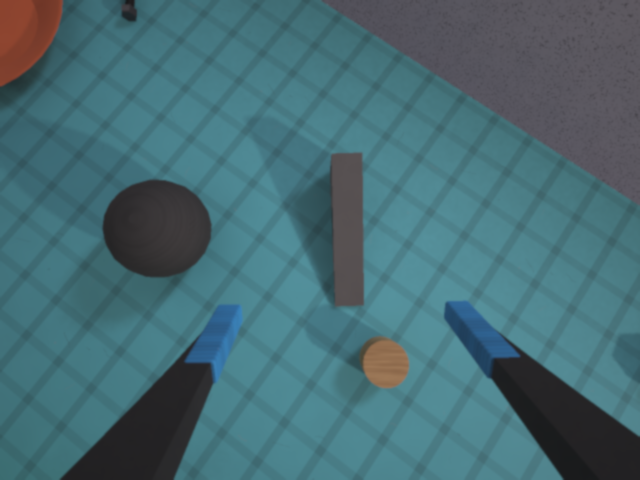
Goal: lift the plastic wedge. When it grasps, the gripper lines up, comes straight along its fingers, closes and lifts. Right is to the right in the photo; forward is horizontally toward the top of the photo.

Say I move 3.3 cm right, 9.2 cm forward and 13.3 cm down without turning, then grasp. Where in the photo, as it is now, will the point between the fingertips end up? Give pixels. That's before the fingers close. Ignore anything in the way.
(369, 190)

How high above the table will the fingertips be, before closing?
1.2 cm

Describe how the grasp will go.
It's held firmly, and lifts cleanly.
